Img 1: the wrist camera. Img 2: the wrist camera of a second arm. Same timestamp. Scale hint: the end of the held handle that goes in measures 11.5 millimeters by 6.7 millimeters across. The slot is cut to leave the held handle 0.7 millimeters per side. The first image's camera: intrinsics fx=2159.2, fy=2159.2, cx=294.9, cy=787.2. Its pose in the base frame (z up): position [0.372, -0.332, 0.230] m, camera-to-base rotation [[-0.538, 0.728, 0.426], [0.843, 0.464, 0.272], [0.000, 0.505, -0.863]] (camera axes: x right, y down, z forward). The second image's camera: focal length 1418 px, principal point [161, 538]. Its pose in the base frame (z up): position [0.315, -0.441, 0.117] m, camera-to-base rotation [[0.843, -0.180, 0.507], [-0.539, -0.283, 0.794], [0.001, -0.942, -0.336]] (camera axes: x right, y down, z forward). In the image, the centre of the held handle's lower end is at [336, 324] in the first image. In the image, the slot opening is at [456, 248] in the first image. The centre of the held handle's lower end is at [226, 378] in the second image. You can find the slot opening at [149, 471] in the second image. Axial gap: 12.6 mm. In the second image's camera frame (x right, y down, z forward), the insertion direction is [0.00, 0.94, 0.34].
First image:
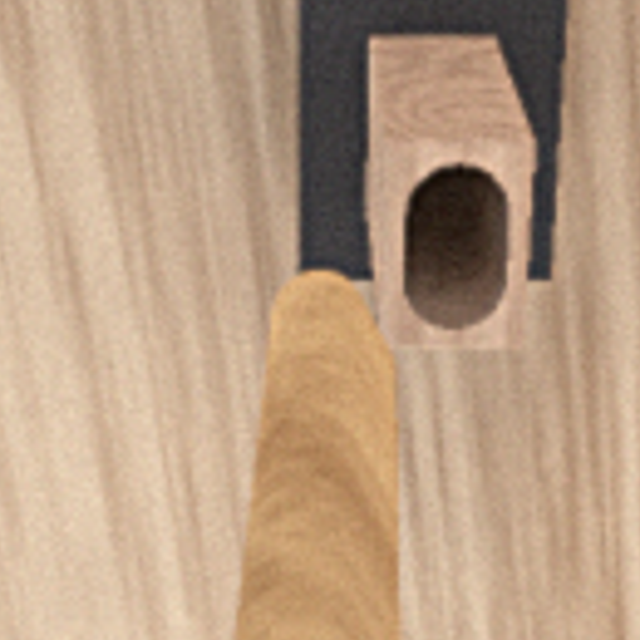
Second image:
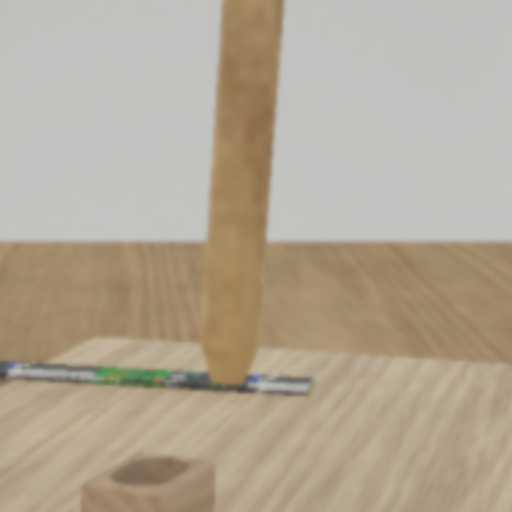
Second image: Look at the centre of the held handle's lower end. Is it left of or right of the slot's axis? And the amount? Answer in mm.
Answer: 9 mm right

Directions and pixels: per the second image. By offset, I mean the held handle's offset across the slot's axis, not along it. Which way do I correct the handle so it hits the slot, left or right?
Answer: left

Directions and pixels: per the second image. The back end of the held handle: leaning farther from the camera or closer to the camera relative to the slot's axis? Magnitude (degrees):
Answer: 2 degrees farther

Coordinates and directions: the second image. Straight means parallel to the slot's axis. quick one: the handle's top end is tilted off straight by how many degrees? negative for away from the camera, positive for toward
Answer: -2°

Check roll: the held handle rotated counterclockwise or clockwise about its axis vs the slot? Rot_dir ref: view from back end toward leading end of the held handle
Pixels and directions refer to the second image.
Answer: Counterclockwise

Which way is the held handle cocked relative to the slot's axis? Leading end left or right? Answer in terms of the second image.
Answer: Left

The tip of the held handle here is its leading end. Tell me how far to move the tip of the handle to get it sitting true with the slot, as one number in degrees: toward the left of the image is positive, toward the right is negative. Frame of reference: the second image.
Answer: -3°

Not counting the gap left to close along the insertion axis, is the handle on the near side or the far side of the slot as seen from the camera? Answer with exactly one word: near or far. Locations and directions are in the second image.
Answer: near

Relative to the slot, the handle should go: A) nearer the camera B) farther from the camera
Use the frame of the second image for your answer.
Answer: B
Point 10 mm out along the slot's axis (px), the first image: [465, 287]
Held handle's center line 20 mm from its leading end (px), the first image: [330, 439]
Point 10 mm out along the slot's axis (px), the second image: [149, 394]
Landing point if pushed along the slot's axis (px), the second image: [224, 476]
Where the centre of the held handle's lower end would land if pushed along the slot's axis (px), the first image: [333, 272]
